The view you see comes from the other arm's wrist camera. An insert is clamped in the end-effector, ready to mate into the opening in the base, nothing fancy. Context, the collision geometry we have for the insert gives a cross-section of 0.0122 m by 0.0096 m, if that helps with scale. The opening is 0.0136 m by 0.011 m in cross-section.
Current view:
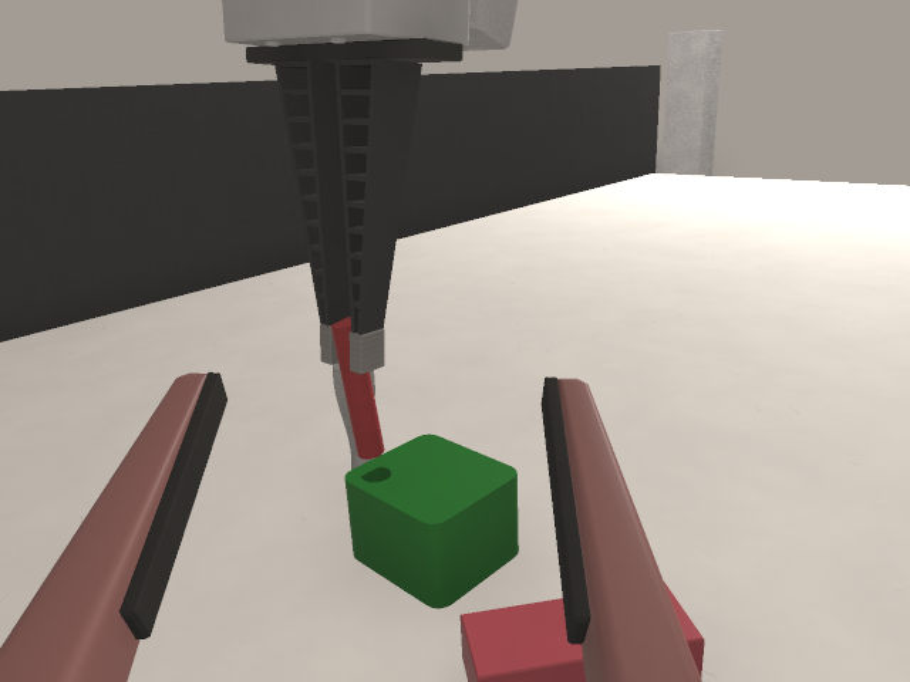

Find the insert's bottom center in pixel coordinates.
(371, 451)
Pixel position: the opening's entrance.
(376, 474)
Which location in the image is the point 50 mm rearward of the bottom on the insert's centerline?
(350, 349)
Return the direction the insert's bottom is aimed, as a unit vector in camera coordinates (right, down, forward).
[0.13, 0.92, 0.38]
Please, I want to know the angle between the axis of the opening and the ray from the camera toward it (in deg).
60.0°
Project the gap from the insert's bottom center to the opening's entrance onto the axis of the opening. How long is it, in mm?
11 mm
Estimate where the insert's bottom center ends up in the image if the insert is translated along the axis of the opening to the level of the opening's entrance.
(373, 472)
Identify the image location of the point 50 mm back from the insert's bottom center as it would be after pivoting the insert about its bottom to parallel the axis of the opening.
(360, 347)
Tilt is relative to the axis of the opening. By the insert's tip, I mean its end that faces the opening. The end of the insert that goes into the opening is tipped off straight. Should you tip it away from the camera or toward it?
toward
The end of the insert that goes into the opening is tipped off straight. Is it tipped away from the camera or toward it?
away
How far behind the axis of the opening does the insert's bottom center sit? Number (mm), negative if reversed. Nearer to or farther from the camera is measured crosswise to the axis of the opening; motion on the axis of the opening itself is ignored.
2
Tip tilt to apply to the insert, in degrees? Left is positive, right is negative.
+4.9°
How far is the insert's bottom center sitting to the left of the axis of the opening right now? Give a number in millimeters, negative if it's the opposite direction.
1
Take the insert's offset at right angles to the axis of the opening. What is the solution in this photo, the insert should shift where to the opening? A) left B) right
B
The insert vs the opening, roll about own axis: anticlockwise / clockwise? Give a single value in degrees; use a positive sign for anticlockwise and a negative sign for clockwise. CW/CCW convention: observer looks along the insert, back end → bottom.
6.3
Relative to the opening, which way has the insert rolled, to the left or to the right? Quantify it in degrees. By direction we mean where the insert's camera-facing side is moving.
right, 6.3°
